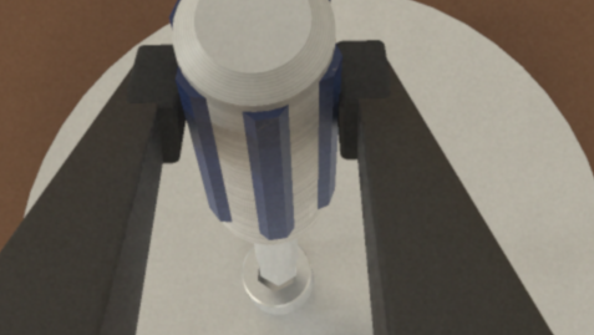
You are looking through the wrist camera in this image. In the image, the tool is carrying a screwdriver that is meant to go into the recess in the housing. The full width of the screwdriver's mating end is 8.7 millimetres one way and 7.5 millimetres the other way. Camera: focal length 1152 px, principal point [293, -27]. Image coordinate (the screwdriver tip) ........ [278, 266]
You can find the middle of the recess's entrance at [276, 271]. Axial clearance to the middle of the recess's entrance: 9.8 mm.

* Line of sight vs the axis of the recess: 14°
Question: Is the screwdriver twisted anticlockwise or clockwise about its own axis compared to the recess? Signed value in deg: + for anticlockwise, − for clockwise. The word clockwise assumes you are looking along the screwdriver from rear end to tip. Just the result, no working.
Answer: 6
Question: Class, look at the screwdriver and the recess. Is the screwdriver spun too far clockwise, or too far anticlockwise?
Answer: anticlockwise
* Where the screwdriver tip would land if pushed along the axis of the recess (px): [282, 276]
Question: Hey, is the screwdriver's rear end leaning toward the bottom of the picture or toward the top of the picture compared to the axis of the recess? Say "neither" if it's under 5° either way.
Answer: neither
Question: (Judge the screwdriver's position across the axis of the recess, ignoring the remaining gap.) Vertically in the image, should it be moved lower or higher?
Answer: Higher
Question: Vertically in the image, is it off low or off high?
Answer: Low
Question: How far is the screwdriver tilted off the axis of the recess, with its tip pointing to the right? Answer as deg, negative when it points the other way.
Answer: -4
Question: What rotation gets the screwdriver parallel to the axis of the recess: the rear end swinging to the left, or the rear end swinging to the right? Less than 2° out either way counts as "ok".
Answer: Left
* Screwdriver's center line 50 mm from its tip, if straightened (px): [253, 198]
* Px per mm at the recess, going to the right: 4.5
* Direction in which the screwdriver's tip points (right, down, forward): [0.01, 0.48, 0.88]
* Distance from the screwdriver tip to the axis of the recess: 2 mm
